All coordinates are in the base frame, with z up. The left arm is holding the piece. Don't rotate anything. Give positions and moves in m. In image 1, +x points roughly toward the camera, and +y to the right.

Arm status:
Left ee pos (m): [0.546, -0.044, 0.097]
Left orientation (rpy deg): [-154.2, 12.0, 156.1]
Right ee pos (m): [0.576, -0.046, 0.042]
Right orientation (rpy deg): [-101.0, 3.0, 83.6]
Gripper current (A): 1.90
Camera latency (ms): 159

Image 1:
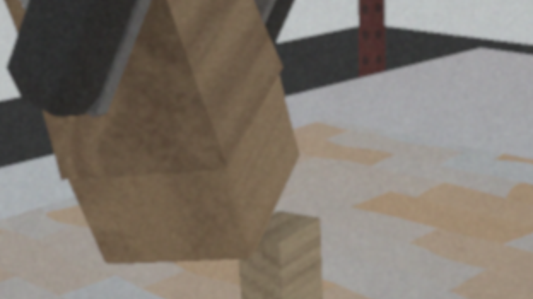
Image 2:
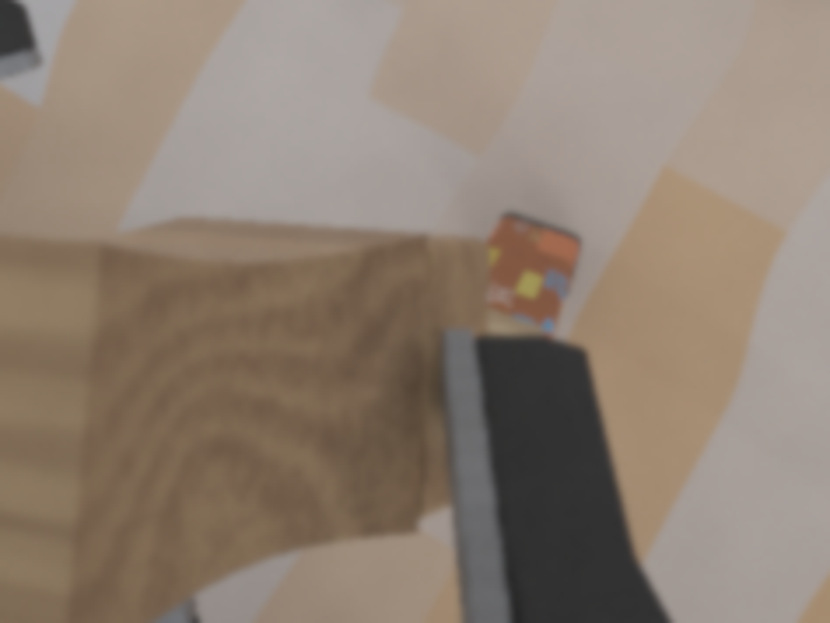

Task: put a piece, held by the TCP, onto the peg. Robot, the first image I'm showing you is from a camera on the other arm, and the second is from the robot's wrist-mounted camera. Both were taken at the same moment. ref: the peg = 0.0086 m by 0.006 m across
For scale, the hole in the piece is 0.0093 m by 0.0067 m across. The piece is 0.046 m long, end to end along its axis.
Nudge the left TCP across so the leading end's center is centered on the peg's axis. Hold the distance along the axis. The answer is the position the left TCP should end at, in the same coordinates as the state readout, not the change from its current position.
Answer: [0.543, -0.036, 0.097]

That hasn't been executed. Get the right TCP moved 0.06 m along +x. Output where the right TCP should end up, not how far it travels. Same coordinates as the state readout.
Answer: [0.636, -0.046, 0.042]

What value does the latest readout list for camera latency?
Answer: 159 ms
